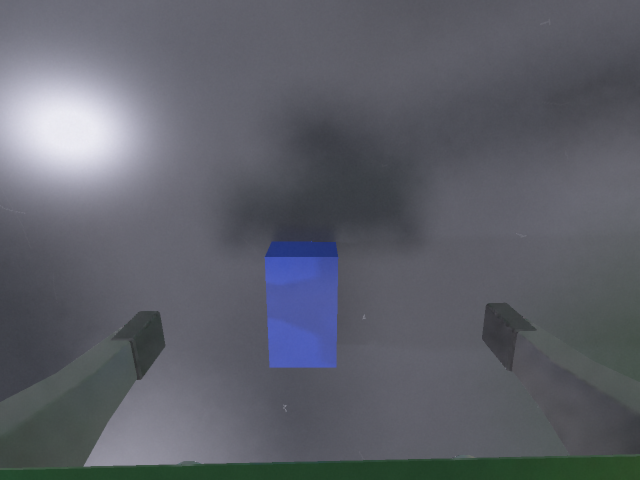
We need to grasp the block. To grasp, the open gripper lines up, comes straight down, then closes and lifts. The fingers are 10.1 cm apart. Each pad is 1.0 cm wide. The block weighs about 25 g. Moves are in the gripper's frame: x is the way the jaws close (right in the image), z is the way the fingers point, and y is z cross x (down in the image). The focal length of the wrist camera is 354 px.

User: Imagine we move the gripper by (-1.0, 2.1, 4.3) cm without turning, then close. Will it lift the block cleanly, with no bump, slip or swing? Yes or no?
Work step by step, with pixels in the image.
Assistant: Open fingertips: (189, 320) and (413, 315)
Their height above the table: 0.4 cm
Way in: clear.
The fingers overlap it by 1.6 cm from their tips.
Width at the pads: 2.7 cm
Once gripped, the pads press on it head-on.
Weight: about 25 g
Center of mass: (303, 303), 1.0 cm horizontally from the middle of where it's gripped
The pads can hold that.
Answer: Yes
